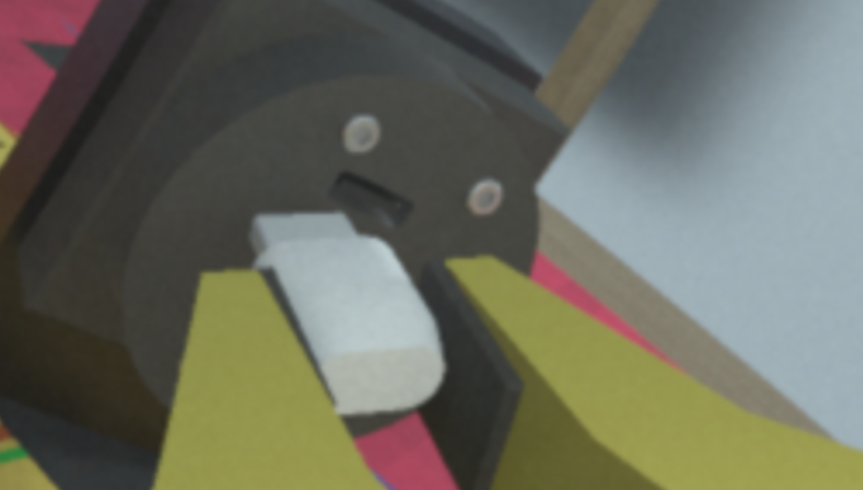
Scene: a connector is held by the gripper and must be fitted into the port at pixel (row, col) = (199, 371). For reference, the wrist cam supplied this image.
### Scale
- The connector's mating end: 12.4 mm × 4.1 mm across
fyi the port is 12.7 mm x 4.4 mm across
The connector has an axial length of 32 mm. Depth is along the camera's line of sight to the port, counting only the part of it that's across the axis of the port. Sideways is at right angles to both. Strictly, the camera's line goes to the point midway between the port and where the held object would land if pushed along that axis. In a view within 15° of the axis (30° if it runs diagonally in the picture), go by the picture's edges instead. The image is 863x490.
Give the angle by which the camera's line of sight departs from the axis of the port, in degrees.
36
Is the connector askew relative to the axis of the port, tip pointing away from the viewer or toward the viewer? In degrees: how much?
0 degrees
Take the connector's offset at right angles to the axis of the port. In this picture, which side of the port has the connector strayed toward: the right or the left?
It has strayed toward the left.
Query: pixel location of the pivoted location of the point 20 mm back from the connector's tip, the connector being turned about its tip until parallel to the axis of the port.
(344, 317)
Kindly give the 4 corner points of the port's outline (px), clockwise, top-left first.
(343, 168), (417, 204), (398, 230), (324, 195)
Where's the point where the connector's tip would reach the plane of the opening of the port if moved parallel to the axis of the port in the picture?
(292, 217)
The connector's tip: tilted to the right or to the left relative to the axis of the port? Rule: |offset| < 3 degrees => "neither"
neither
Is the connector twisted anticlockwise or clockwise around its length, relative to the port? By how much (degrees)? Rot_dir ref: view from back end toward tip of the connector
27 degrees anticlockwise
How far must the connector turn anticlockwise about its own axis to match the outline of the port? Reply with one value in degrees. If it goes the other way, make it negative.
-27
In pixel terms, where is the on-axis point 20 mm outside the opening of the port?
(426, 283)
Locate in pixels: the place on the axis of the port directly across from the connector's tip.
(377, 209)
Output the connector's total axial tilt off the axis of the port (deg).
0
